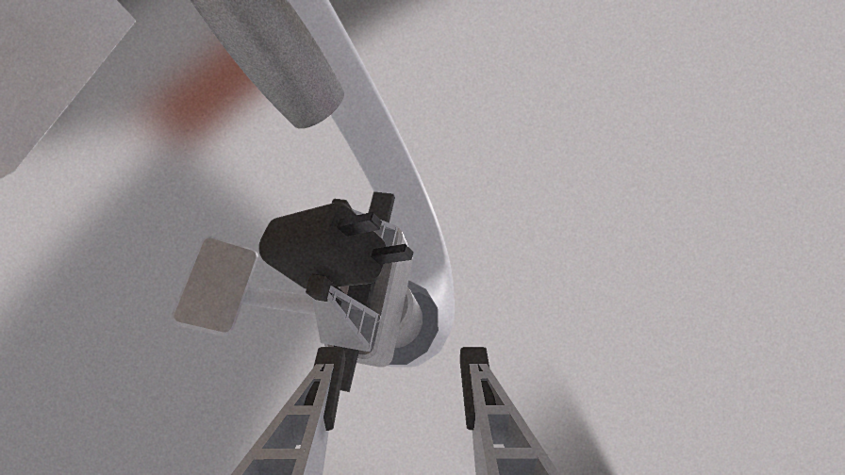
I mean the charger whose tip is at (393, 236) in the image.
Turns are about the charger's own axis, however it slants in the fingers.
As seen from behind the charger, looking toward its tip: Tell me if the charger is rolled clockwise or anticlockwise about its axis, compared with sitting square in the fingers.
Anticlockwise

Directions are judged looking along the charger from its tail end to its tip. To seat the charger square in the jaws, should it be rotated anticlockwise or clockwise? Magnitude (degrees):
10° clockwise
